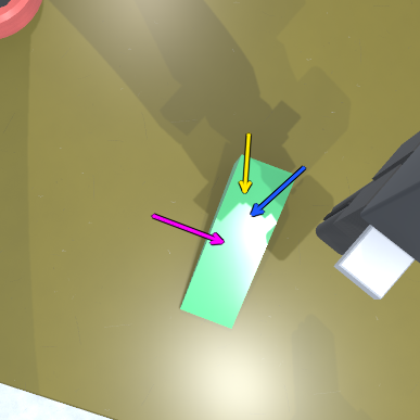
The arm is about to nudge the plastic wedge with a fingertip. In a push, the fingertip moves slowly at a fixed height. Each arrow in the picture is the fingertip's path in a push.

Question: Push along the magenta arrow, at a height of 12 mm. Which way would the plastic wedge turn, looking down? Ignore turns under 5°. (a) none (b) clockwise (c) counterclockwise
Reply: c
